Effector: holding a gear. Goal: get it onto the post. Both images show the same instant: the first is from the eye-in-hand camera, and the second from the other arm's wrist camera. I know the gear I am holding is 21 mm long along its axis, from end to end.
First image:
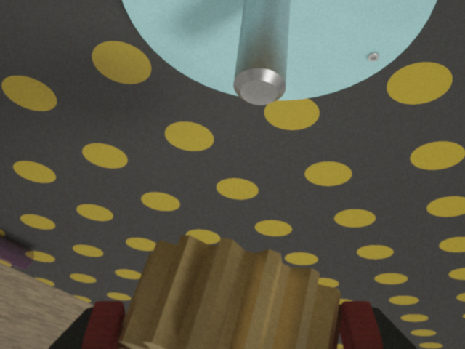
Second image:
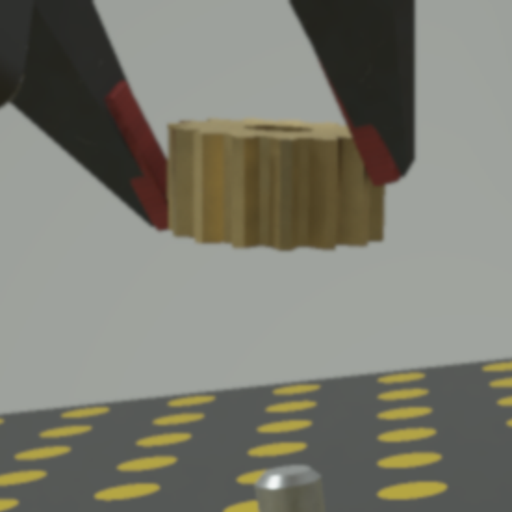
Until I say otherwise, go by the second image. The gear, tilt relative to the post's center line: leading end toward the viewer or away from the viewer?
away
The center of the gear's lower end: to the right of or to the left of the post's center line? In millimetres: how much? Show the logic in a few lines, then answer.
Leading end at x=277, y=233, post at x=286, y=470
Gap along the axis ≈ 47.2 mm
Pushed straight on, it lands at x=306, y=460
Its miss has a component of 21.5 px to the right
Scale that way ≈ 4.82 px/mm
Offset = 21.5 / 4.82 = 4.5 mm
Answer: right, 4.5 mm
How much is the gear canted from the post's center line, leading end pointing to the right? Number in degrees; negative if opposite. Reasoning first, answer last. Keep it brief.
Leading end at x=277, y=233
20 mm back along its center line: x=278, y=132
If it were straight, that would be at x=264, y=132
The difference has a component of 13.7 px to the right
At about 5.02 px/mm, that's 13.7 / 5.02 = 2.7 mm
Its tail end leans asin(2.7 / 20) = 8° that way, so its leading end points to the left
Answer: -8
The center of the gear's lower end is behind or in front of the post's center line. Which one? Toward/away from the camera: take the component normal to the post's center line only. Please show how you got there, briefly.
The second image: leading end at x=277, y=233, post at x=286, y=470
The first image: leading end at x=243, y=283, post at x=258, y=92
Let g be the gap along the axis, d the offset away from the second image's camera, and s the offset to the right in the second image
s ≈ 4.5 mm
In the second image it looks 47.9 mm out along the axis: 0.98 g + 0.19 d = 47.9
In the first image it looks 0.5 mm across the axis (right is positive): 0.53 d - 0.85 s = 0.5
Solving: g = 47.3 mm, d = 8.2 mm
Answer: behind
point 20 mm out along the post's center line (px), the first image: x=252, y=157
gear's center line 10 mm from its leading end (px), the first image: x=231, y=327
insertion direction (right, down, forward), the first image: [0.10, -0.85, 0.52]
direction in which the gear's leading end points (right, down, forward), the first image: [0.26, -0.82, 0.51]
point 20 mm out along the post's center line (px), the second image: x=273, y=374
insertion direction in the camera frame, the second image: [0.10, 0.96, 0.25]
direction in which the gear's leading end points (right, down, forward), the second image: [-0.05, 0.94, 0.33]
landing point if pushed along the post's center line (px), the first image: x=258, y=115
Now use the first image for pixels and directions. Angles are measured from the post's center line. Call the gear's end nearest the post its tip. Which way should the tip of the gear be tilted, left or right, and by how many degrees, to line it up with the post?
Left, 10 degrees
